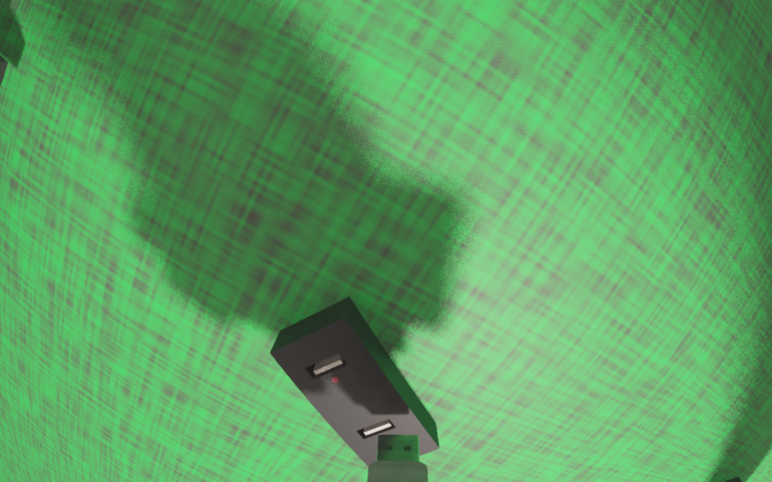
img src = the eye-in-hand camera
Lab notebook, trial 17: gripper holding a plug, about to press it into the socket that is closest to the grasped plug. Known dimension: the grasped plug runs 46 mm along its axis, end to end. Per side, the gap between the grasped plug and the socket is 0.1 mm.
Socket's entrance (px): (376, 429)
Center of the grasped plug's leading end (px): (398, 439)
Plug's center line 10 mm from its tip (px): (397, 464)
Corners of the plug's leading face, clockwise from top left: (378, 433), (418, 434), (417, 443), (378, 443)
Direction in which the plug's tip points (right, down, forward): [0.03, -0.33, 0.94]
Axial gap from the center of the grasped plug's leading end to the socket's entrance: 8.8 mm
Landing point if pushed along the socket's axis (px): (397, 419)
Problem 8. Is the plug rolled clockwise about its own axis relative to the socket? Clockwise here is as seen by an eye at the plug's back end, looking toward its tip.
Yes
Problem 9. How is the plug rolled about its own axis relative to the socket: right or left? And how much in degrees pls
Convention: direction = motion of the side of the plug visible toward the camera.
29 degrees right
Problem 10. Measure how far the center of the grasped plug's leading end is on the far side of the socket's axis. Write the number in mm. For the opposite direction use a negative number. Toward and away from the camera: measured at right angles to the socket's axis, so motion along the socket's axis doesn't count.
-4.7
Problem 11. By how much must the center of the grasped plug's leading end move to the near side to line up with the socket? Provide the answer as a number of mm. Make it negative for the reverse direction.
-4.7
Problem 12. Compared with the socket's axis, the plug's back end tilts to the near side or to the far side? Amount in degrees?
1 degree to the far side
